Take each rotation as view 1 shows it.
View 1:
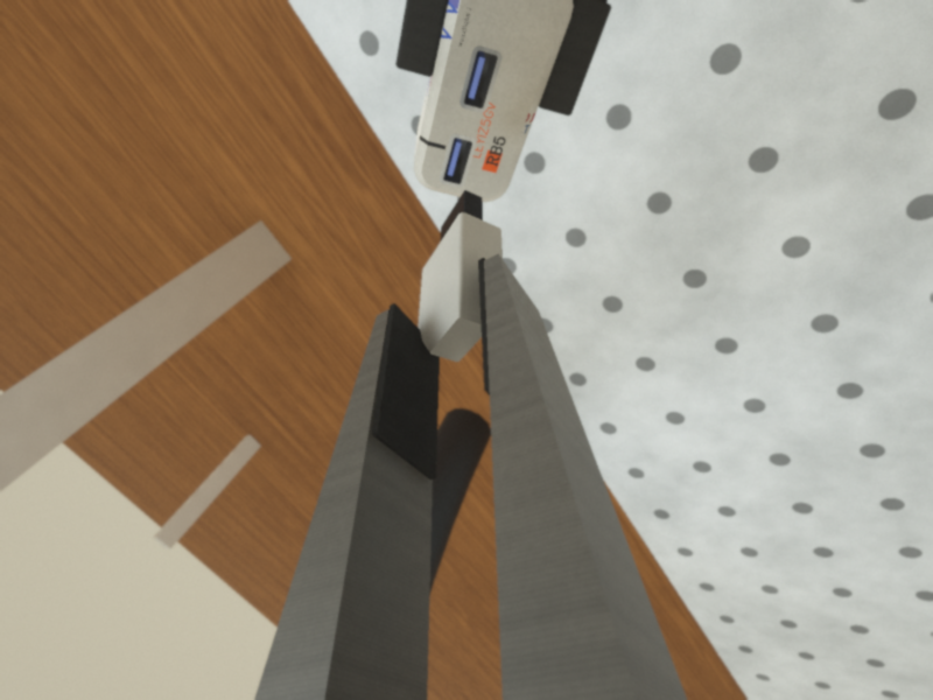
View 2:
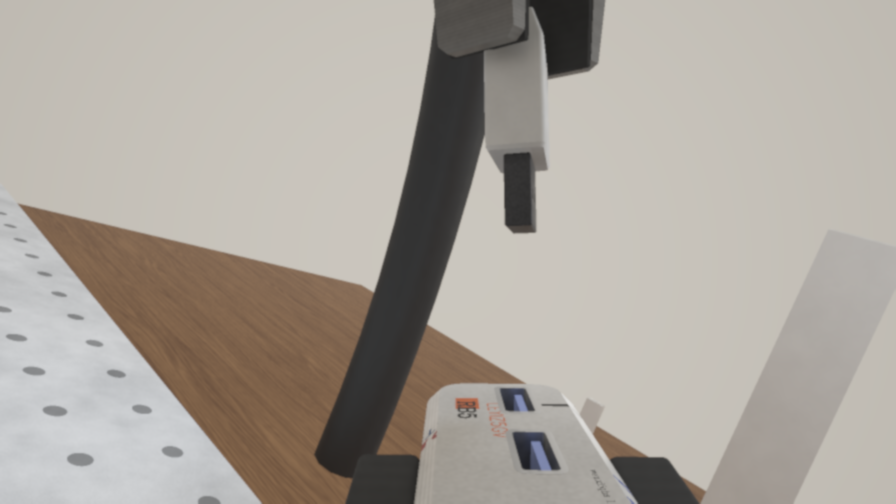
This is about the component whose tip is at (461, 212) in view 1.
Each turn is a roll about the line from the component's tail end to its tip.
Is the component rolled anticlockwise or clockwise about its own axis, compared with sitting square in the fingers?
Anticlockwise
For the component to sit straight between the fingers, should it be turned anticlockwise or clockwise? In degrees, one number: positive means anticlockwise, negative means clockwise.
-30
